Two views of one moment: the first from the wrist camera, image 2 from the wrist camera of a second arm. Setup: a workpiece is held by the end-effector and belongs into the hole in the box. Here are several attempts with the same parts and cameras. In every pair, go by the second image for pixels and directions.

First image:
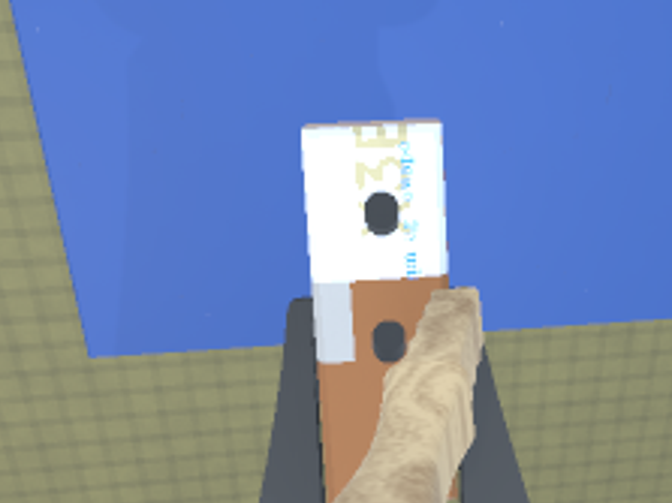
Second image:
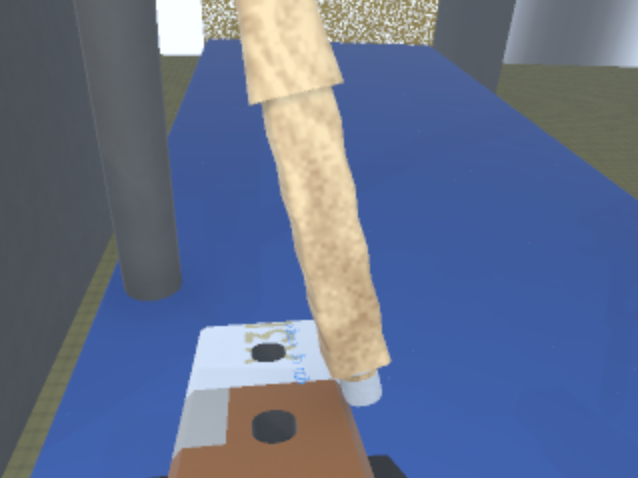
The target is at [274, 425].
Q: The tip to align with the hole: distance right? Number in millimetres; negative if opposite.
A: -15.6

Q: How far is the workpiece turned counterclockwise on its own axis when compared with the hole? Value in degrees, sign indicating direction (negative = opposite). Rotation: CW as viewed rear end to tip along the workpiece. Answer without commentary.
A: 3
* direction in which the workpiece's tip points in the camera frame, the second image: [0.22, 0.93, 0.30]
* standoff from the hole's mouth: 0.8 mm

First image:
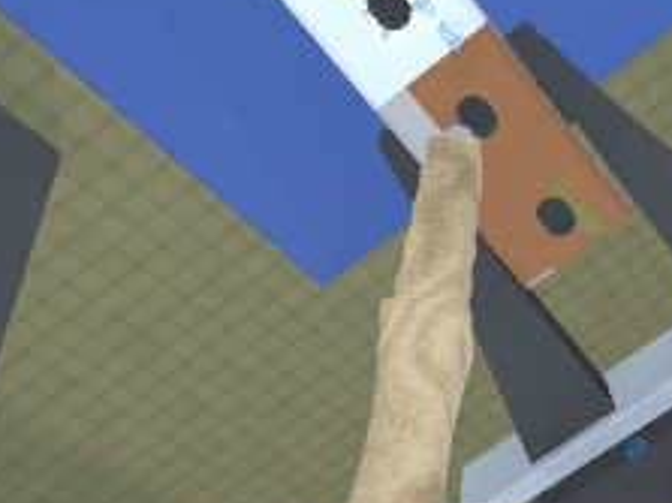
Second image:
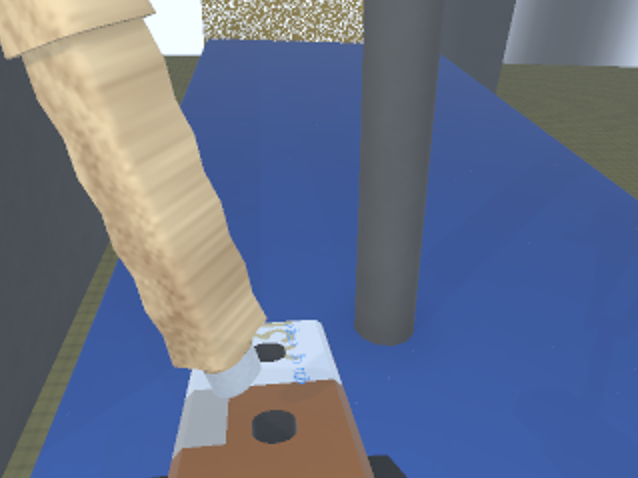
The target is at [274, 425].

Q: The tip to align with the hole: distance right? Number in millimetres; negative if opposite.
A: 5.4

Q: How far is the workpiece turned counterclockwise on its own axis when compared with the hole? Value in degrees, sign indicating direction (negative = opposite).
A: -35
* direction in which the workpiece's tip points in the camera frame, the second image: [0.28, 0.86, 0.44]
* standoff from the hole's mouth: 9.2 mm

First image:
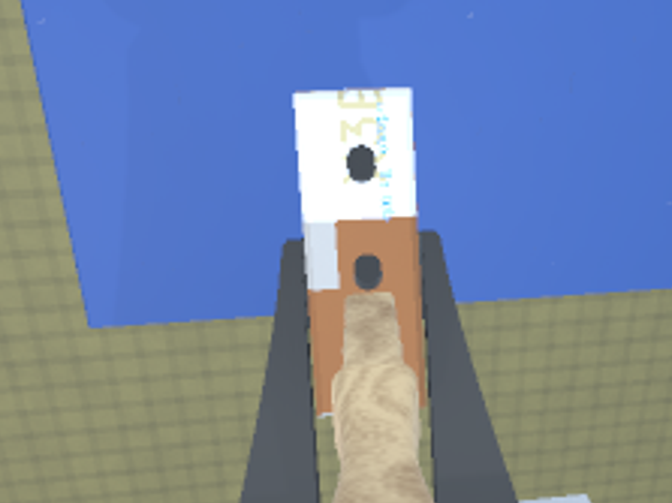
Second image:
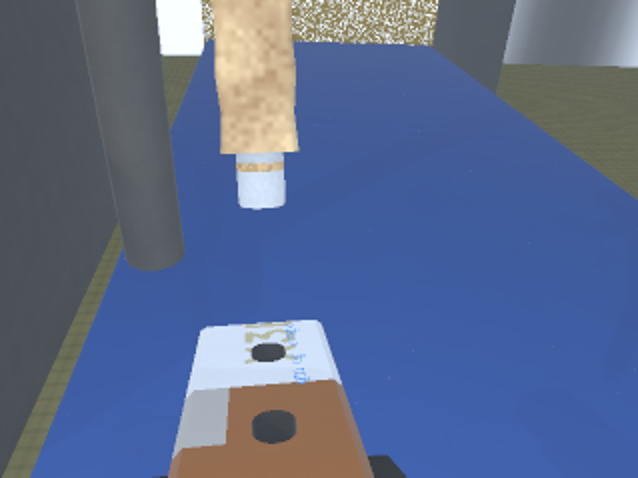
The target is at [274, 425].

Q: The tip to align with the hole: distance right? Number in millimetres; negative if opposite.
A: 0.0

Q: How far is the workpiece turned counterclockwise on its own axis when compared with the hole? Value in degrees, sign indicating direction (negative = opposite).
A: 0
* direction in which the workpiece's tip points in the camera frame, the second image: [0.02, 0.96, 0.28]
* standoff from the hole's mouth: 37.6 mm

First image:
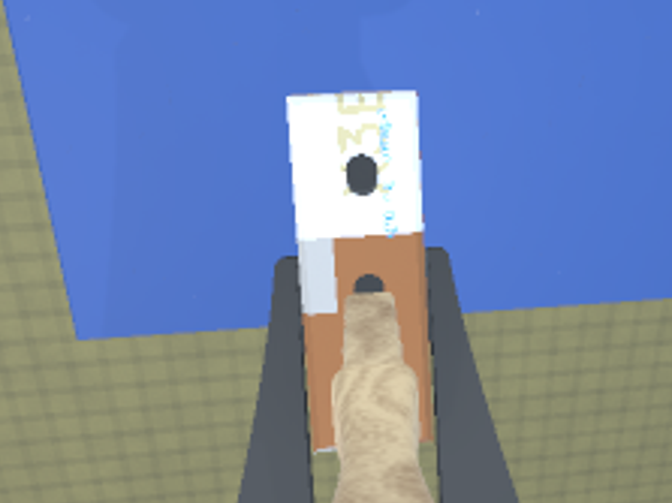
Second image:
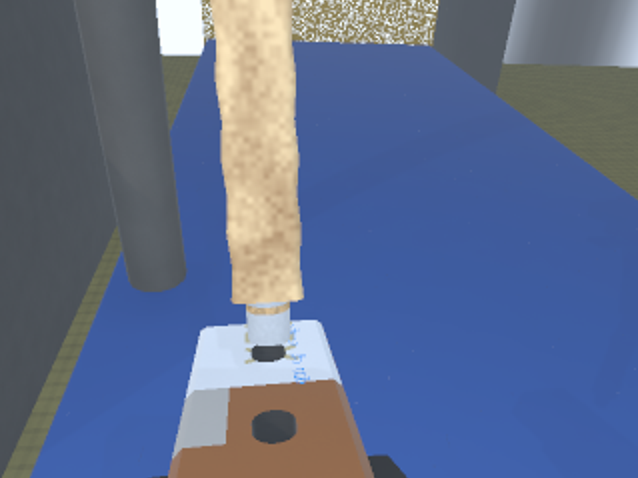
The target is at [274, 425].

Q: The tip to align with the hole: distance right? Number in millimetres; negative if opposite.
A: 0.0

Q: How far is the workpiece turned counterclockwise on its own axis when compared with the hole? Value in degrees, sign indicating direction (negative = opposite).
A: 0
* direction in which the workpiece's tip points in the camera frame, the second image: [0.02, 0.96, 0.28]
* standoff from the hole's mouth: 16.4 mm

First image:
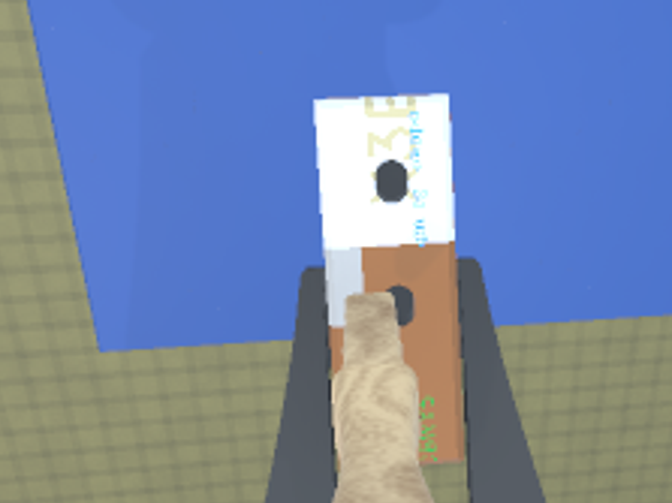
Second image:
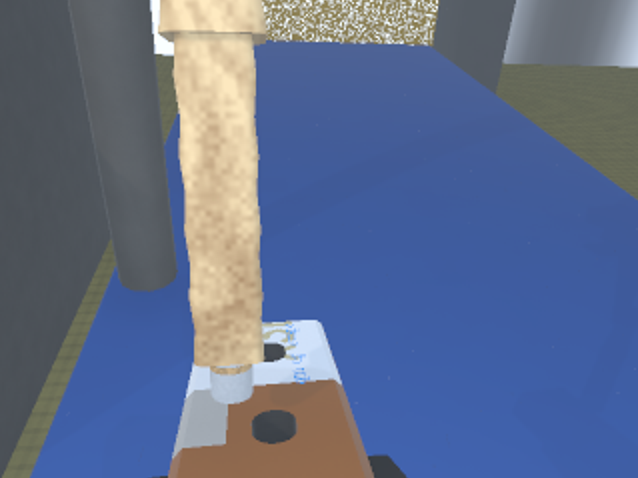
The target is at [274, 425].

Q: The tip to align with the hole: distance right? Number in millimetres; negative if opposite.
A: 6.4

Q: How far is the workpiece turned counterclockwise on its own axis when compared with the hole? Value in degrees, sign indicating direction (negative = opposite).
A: 0
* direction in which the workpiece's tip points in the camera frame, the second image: [0.00, 0.96, 0.29]
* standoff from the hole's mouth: 7.0 mm
